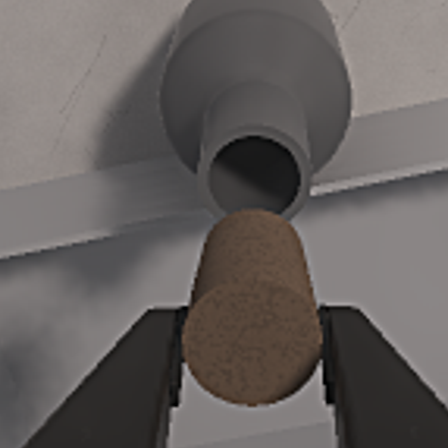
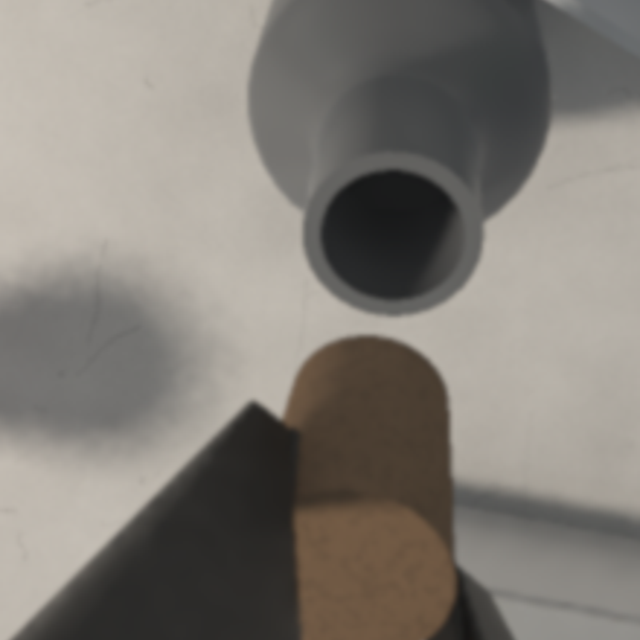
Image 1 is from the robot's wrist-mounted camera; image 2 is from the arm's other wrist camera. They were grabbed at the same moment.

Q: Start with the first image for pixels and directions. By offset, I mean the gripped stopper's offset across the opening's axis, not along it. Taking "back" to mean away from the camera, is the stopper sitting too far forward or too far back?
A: too far forward

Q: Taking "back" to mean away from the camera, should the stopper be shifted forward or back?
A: back

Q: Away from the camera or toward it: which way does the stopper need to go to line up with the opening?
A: away

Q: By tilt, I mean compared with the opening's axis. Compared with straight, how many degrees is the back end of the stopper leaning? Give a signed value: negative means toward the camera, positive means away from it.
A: -3°

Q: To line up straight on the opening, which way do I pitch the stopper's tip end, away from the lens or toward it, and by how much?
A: Toward the lens, 3°

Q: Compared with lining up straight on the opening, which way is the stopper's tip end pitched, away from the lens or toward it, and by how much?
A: Away from the lens, 3°
